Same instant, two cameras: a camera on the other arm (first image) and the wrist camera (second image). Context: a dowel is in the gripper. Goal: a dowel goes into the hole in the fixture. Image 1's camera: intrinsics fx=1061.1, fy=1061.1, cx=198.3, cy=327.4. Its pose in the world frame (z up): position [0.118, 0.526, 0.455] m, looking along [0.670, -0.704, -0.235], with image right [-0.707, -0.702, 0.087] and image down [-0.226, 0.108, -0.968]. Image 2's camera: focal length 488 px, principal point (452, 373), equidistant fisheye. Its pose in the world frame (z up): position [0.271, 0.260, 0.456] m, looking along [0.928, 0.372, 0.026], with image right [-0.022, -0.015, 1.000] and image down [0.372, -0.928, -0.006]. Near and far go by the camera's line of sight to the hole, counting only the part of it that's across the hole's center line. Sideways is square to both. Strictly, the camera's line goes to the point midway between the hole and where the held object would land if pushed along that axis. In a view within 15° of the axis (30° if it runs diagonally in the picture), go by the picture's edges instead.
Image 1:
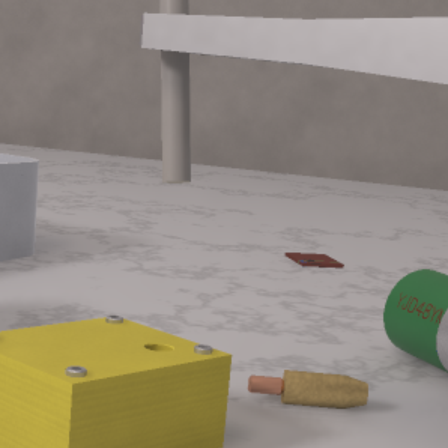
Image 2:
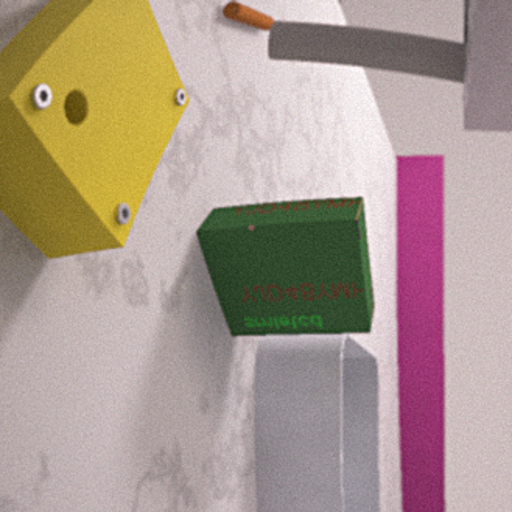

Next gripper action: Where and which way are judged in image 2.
Tilt the dowel's rear end 11.1° toward the top of the picture and 2.5° to the near side, pivoting on its tip. Move the dowel 3.8 mm toward the bottom of the picture. Then slide it straight in.

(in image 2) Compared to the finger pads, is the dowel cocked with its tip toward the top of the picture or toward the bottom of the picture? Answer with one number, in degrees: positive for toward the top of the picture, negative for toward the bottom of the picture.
6.9
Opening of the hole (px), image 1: (159, 347)
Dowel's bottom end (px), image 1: (176, 182)
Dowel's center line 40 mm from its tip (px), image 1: (174, 21)
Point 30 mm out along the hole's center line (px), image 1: (168, 235)
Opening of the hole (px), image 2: (76, 107)
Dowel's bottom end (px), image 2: (273, 40)
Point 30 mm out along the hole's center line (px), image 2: (200, 74)
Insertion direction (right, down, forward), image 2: [-1.00, 0.01, -0.03]
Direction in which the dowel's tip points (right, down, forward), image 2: [-0.98, -0.12, -0.18]
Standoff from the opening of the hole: 44.4 mm
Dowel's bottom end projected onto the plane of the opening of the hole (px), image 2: (73, 90)
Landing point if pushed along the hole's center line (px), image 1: (162, 351)
